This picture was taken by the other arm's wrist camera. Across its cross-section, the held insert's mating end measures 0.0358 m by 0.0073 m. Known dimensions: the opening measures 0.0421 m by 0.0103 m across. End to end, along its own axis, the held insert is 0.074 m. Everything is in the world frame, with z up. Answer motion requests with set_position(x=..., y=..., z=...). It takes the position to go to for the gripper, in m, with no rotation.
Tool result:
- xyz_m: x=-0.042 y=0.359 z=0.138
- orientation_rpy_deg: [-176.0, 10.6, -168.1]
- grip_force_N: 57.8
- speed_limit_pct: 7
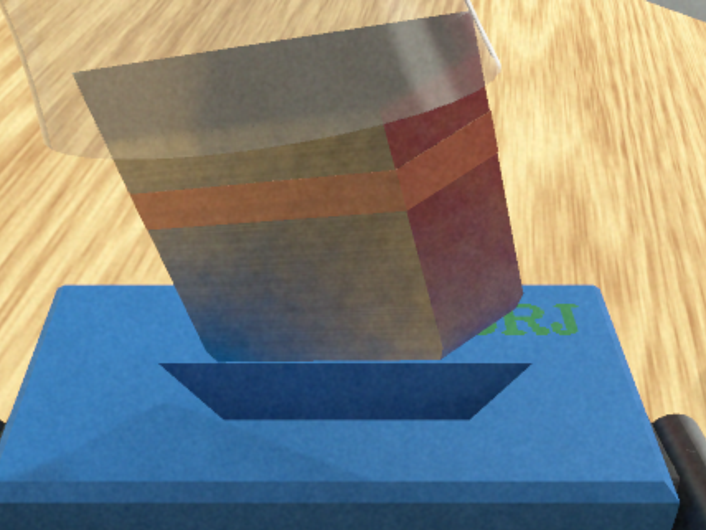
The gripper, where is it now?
x=-0.042 y=0.359 z=0.138

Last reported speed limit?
7%
